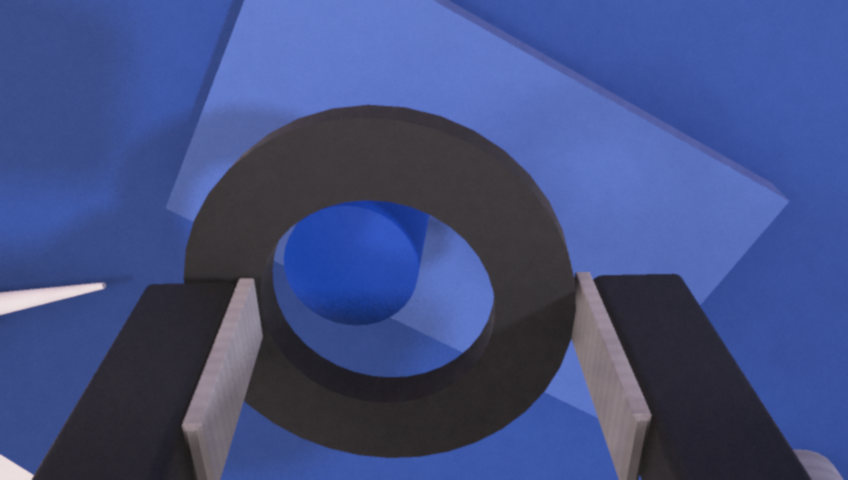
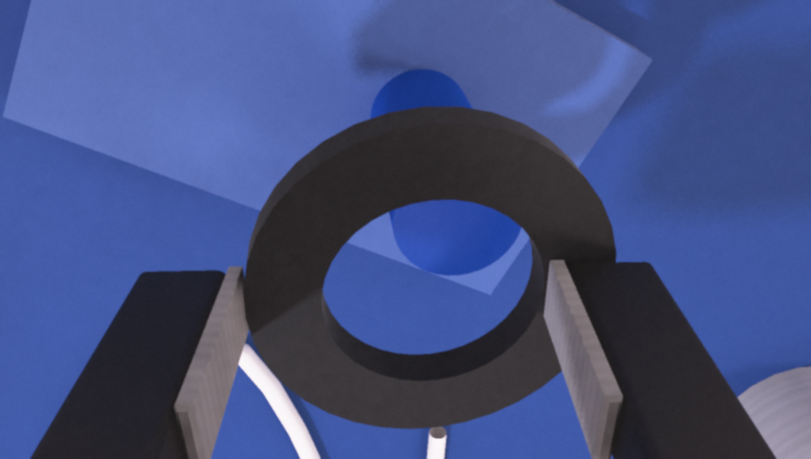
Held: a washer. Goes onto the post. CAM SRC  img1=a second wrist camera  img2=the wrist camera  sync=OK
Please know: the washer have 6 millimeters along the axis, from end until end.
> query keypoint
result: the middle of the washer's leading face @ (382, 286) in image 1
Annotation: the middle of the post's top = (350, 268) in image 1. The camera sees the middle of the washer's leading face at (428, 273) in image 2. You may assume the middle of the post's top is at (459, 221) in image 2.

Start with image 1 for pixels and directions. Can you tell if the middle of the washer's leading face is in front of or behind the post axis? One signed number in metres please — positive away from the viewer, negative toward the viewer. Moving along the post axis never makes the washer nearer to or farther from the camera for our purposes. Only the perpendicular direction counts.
-0.0045

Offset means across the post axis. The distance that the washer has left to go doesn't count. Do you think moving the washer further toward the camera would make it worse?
Yes
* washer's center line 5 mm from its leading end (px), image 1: (377, 305)
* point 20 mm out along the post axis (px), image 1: (323, 340)
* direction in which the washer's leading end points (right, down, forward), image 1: [0.08, -0.45, 0.89]
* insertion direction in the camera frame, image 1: [0.08, -0.45, 0.89]
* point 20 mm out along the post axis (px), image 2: (487, 296)
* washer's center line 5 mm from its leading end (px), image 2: (433, 293)
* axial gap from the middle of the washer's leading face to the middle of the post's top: 0.0100 m
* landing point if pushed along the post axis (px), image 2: (418, 238)
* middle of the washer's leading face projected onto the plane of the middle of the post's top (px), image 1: (391, 254)
